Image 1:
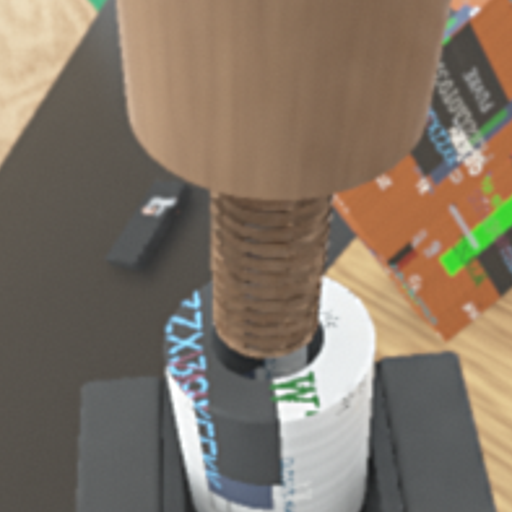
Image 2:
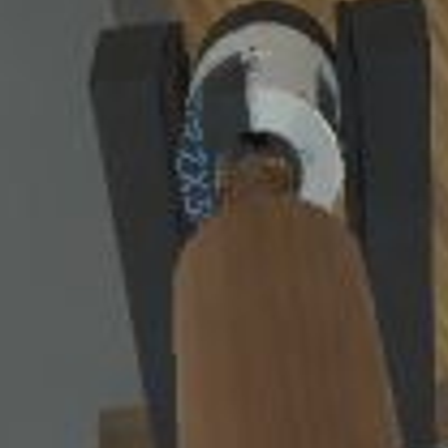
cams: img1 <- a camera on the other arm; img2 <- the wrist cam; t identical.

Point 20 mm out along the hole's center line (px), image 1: (256, 164)
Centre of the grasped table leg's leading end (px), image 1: (266, 319)
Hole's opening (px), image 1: (267, 336)
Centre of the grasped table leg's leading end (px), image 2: (258, 192)
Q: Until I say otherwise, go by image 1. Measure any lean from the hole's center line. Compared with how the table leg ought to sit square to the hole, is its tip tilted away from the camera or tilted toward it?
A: Away from the camera
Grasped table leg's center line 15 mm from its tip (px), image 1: (272, 194)
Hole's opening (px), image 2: (259, 174)
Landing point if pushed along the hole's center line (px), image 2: (259, 182)
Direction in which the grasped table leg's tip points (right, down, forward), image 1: [0.02, 0.59, 0.81]
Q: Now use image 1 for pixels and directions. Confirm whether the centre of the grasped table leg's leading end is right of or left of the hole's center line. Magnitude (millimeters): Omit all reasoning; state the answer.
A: 0 mm
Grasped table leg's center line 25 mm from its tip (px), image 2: (270, 293)
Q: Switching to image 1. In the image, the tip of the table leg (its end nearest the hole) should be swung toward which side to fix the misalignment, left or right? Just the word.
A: right
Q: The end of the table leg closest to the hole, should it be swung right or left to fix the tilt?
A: It should be swung right.
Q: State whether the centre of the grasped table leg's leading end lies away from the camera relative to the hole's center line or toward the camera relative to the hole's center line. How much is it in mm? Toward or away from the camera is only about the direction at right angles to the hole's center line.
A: 1 mm toward
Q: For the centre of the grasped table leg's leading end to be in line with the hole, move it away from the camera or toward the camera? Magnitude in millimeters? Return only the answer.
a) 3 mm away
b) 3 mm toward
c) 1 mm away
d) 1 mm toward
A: c
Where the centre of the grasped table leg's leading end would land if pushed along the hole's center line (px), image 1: (267, 343)
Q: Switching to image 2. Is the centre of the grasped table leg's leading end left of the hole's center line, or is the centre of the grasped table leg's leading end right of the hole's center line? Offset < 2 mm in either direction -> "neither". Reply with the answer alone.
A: neither
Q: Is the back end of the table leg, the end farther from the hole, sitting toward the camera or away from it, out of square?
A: Away from it
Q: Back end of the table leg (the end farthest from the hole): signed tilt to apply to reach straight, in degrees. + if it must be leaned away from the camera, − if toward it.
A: -3°
